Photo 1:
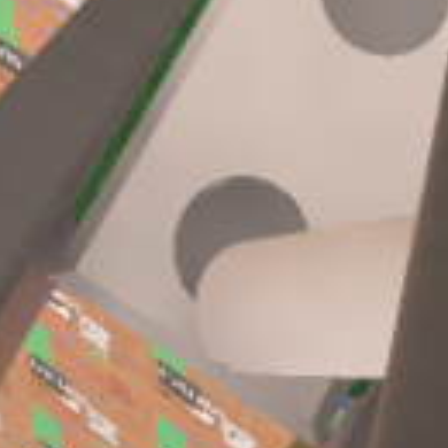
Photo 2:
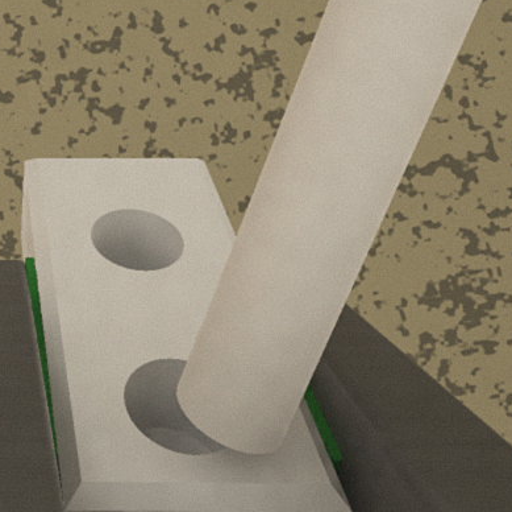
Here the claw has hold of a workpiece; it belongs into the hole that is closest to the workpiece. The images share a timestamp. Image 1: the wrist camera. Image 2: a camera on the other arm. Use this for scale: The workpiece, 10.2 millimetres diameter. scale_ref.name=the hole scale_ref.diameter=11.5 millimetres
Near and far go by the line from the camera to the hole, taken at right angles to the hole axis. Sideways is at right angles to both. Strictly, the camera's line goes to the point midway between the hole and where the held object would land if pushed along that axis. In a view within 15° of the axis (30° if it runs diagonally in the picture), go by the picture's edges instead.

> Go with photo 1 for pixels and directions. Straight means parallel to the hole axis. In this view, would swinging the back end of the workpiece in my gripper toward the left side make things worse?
No

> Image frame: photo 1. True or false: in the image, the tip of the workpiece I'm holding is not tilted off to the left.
False

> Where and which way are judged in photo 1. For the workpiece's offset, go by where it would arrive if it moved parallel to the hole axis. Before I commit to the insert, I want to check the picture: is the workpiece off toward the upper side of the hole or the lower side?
It's off toward the lower side in the picture.

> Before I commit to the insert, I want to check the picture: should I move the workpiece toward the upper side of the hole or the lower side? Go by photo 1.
Move it toward the upper side in the picture.

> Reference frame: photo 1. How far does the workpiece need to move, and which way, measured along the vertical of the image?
4.6 mm toward the top

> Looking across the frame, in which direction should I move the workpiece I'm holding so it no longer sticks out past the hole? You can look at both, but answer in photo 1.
To the left.
